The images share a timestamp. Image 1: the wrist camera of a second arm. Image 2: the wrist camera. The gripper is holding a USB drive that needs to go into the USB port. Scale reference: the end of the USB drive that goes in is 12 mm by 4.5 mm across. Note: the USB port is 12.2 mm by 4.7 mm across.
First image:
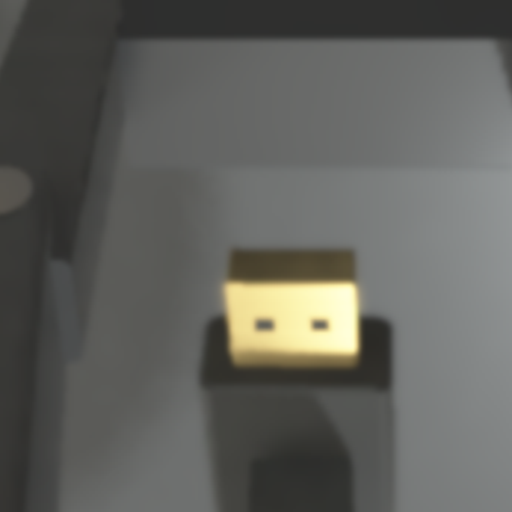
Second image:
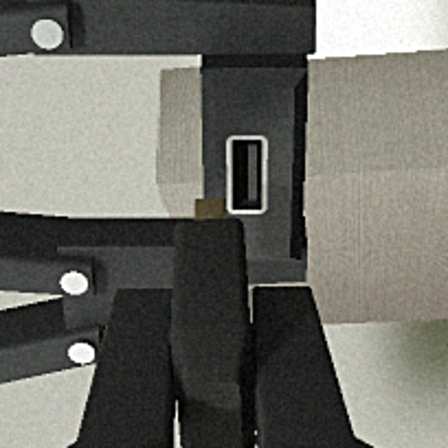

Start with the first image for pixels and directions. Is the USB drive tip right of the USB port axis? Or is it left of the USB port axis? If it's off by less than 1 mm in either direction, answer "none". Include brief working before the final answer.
Tip at (291, 264), USB port at (324, 132)
Gap along the axis ≈ 11.8 mm
Pushed straight in, it lands at (289, 170)
Its miss has a component of 35.4 px left
Scale that way ≈ 11.01 px/mm
Offset = 35.4 / 11.01 = 3.2 mm
Final answer: Left
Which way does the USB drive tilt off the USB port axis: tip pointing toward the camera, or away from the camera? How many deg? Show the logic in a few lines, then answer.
Tip at (291, 264)
20 mm back along its center line: (300, 401)
If it were straight, that would be at (293, 405)
The difference has a component of 4.6 px away from the camera
At about 8.23 px/mm, that's 4.6 / 8.23 = 0.6 mm
Its back end leans asin(0.6 / 20) = 2° that way, so its tip points toward the camera
Final answer: Toward, 2°
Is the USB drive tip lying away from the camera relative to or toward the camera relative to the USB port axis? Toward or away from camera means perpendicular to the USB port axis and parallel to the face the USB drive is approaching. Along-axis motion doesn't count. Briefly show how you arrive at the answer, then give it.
The first image: tip at (291, 264), USB port at (324, 132)
The second image: tip at (212, 233), USB port at (246, 175)
Let g be the gap along the axis, d the offset away from the first image's camera, and s the offset to the right in the first image
s ≈ -3.2 mm
In the first image it looks 12.2 mm out along the axis: 0.75 g - 0.66 d - 0.01 s = 12.2
In the second image it looks -5.2 mm across the axis (right is positive): 1.0 d + 0.03 s = -5.2
Solving: g = 11.7 mm, d = -5.1 mm
Final answer: Toward
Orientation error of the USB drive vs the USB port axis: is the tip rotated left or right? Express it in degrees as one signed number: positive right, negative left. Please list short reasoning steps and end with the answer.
Tip at (291, 264)
20 mm back along its center line: (300, 401)
If it were straight, that would be at (293, 405)
The difference has a component of 6.8 px right
At about 9.88 px/mm, that's 6.8 / 9.88 = 0.7 mm
Its back end leans asin(0.7 / 20) = 2° that way, so its tip points left
Final answer: -2
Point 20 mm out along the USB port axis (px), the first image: (324, 285)
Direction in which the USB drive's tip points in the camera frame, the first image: [-0.03, -0.84, -0.55]
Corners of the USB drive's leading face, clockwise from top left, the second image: (194, 198), (225, 196), (229, 267), (199, 269)
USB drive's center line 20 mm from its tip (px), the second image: (213, 310)
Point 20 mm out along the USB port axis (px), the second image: (248, 245)
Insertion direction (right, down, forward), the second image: [0.01, -0.55, 0.83]
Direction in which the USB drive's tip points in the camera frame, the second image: [-0.02, -0.52, 0.85]
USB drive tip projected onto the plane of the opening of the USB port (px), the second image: (213, 193)
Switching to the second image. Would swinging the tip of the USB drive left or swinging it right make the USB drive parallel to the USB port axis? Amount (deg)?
Right, 2°
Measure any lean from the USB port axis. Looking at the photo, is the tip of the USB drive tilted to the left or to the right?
To the left.
